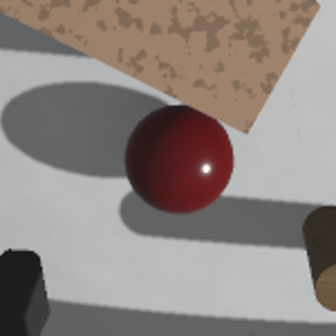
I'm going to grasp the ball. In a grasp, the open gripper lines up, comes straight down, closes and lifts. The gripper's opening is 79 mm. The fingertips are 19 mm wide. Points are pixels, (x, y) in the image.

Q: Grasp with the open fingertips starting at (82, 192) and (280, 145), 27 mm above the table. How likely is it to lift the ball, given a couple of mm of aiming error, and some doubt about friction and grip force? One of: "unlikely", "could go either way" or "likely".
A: could go either way
